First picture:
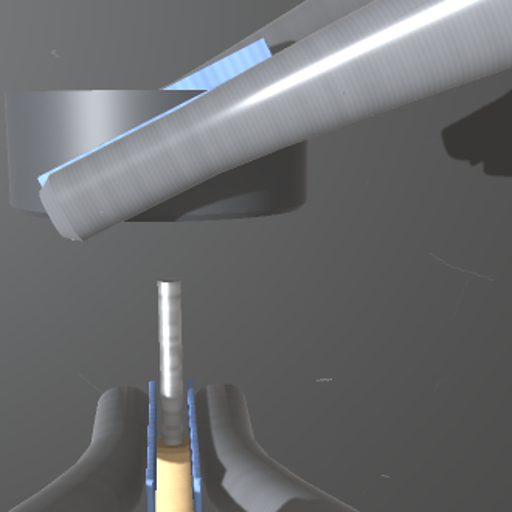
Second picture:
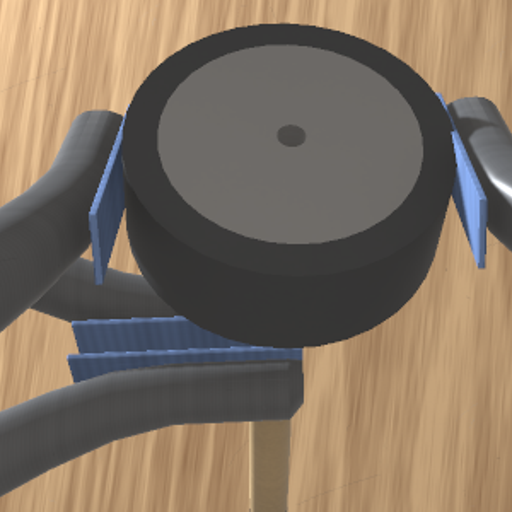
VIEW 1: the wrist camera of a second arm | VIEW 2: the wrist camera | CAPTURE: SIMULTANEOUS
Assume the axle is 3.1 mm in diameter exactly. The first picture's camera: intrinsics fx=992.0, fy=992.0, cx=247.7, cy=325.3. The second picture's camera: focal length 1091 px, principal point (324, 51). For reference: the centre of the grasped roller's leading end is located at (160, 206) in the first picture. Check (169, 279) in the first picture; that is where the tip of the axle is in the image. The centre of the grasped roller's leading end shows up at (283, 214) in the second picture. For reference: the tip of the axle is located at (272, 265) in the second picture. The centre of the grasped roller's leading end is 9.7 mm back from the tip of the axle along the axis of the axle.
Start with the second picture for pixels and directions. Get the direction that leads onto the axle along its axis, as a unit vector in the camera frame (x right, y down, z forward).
[-0.04, 0.73, 0.69]
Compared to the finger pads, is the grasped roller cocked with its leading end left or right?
left
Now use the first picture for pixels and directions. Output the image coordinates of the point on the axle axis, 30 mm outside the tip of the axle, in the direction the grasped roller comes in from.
(163, 48)
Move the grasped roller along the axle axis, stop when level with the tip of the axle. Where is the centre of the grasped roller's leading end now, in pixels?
(162, 278)
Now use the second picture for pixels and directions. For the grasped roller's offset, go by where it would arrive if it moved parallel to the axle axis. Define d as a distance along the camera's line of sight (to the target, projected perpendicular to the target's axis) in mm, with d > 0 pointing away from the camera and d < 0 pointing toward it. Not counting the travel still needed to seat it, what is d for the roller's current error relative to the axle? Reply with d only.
0.9
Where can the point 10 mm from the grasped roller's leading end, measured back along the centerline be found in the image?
(288, 162)
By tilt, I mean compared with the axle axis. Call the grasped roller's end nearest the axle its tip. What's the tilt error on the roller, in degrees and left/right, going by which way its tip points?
3° left
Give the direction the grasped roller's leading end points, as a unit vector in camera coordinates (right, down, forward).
[-0.09, 0.72, 0.68]
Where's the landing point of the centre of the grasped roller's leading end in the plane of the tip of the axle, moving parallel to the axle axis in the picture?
(282, 260)
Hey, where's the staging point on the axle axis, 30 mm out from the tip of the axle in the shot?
(275, 108)
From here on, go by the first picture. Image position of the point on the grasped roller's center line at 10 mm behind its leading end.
(159, 130)
